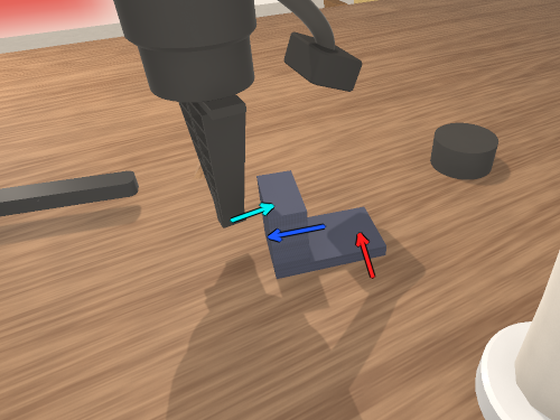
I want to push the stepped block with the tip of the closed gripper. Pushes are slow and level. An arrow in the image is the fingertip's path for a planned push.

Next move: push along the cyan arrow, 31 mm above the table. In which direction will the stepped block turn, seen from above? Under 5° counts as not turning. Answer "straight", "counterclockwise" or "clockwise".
clockwise

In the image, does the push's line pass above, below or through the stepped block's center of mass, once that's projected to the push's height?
Above it

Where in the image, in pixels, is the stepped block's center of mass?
(300, 228)

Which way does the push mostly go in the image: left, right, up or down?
right
